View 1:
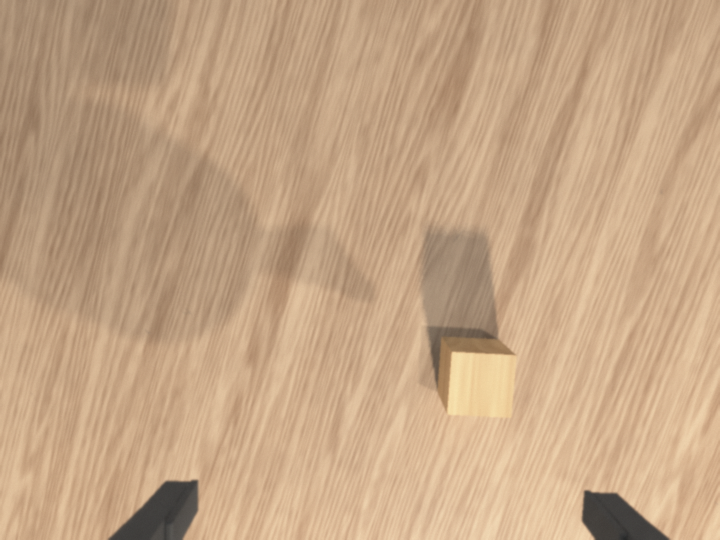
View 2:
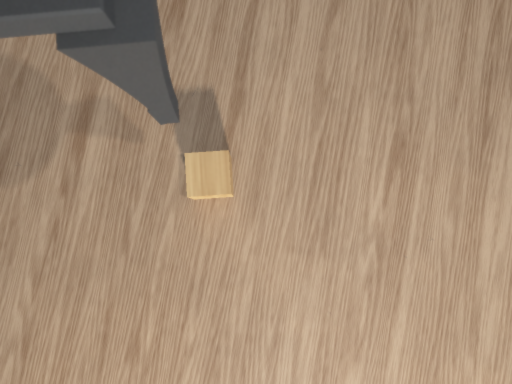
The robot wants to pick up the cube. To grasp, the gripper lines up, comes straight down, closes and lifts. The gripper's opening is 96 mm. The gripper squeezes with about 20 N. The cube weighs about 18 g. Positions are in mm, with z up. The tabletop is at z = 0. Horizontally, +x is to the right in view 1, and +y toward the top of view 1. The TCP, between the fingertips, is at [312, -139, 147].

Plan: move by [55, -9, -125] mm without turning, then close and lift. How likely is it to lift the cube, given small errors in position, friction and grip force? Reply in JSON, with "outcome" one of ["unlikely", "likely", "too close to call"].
{"outcome": "likely"}

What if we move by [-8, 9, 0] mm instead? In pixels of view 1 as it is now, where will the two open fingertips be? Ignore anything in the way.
[167, 459] and [553, 470]

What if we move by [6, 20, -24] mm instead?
[242, 384] and [569, 394]

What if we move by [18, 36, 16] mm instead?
[253, 373] and [705, 386]
